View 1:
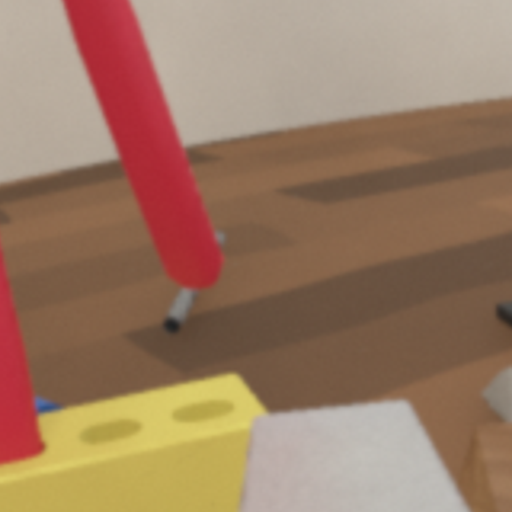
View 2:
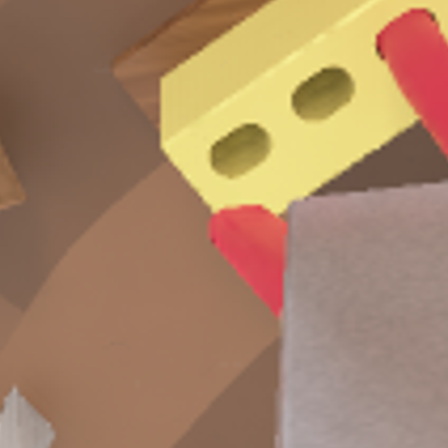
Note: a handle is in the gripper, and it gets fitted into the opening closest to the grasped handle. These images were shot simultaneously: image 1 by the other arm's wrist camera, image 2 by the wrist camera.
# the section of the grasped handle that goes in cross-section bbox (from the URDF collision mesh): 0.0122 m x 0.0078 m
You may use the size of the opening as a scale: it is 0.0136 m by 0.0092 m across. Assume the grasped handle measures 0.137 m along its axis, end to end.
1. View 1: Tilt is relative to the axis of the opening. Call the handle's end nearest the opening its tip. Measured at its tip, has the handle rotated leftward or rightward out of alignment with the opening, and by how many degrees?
Rightward, 13°

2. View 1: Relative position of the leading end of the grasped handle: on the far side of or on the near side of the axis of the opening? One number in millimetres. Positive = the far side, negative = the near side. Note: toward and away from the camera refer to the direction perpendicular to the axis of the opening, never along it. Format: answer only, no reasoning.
1

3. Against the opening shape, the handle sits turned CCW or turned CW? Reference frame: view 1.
CW

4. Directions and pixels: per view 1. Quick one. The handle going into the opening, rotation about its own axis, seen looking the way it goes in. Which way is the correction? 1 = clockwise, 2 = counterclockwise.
2

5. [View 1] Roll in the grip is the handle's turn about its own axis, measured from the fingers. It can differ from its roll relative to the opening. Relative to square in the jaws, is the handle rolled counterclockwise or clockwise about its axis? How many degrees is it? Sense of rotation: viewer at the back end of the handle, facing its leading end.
7° clockwise

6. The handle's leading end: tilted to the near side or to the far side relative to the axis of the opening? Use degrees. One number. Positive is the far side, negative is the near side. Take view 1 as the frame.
14

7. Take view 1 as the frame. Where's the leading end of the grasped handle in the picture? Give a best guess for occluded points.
(201, 282)

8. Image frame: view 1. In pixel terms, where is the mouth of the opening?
(203, 411)

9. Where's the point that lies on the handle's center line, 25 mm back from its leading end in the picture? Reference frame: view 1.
(160, 175)

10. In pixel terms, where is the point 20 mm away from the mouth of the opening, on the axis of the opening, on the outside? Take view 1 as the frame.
(192, 321)

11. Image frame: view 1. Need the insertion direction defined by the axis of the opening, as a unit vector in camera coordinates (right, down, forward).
[0.04, 0.91, 0.41]

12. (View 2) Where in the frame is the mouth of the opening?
(240, 151)

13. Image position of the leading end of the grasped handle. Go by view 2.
(238, 224)

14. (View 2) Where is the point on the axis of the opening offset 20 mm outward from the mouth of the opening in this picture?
(247, 196)

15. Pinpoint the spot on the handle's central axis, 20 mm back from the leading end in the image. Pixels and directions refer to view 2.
(260, 244)

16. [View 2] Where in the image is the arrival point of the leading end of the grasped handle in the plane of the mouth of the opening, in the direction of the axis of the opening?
(229, 158)

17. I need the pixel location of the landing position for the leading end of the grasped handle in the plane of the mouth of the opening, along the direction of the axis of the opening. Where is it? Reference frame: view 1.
(215, 408)

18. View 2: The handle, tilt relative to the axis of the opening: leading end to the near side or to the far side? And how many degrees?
17° to the far side
